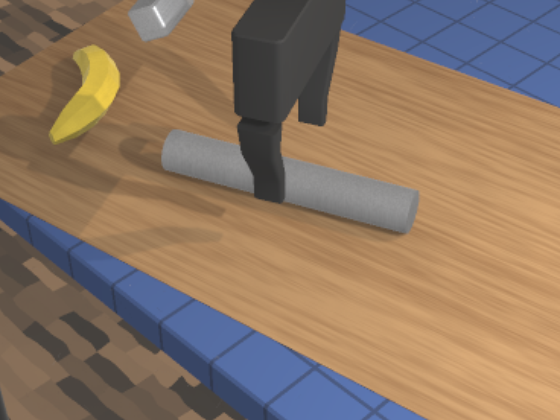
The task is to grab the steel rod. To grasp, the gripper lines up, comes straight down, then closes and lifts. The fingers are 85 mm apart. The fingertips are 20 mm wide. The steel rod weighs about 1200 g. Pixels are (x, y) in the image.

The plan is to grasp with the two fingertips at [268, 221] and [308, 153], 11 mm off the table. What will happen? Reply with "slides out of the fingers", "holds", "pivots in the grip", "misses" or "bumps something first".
holds
